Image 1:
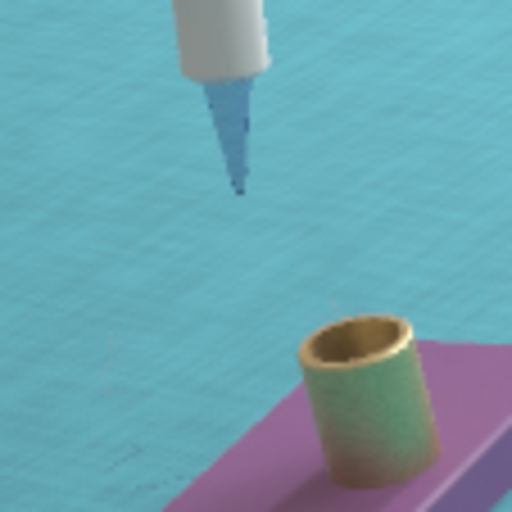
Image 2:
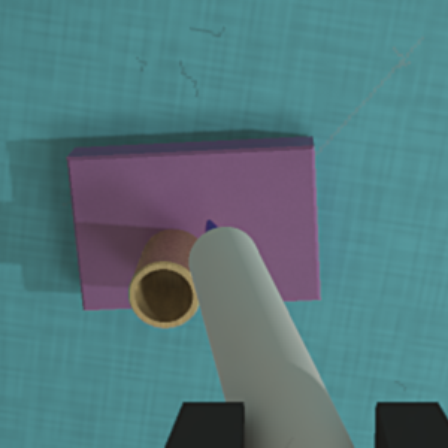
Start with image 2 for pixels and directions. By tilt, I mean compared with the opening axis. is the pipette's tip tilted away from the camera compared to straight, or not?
yes

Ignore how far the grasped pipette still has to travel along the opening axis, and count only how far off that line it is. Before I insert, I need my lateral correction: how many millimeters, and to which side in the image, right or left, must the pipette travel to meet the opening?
6 mm, left

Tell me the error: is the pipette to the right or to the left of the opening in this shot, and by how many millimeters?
To the right, 6 millimeters

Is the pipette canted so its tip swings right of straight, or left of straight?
Left

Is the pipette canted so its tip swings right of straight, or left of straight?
Left

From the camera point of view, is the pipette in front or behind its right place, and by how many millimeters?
In front, 27 mm

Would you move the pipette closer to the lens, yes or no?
No
